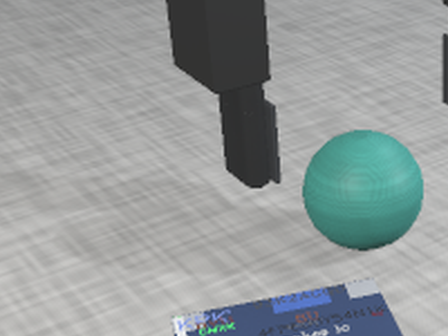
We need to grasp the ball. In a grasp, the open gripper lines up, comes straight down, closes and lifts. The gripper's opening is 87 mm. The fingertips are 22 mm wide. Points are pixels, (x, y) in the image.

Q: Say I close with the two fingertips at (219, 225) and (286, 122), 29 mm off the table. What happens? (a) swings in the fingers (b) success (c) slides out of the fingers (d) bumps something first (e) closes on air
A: e
